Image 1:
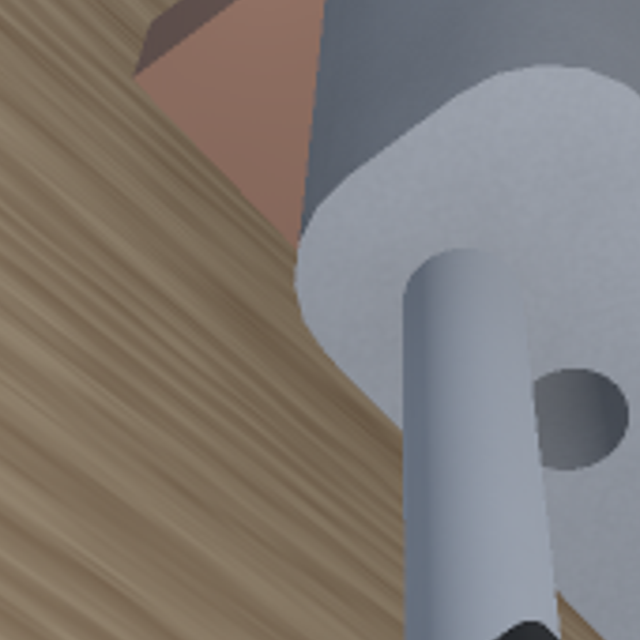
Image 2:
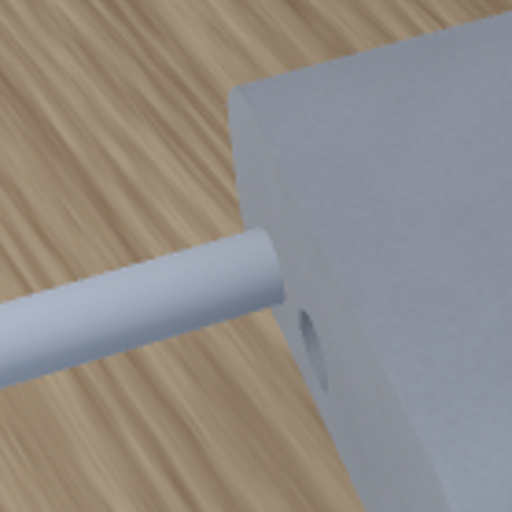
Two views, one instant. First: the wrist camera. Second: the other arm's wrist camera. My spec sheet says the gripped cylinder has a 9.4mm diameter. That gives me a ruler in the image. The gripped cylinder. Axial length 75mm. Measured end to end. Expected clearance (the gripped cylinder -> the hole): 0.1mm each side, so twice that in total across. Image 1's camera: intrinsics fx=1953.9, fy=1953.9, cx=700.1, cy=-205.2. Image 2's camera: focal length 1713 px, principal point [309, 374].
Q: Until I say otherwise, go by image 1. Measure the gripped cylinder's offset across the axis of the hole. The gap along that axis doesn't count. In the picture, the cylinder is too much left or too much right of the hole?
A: Too much left
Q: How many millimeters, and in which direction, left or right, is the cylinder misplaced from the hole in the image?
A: 7.8 mm, left
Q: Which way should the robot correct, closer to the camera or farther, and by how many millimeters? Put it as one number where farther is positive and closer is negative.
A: +12.4 mm
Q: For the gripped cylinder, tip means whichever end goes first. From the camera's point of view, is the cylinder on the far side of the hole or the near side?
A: The near side
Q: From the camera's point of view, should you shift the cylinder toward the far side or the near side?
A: The far side
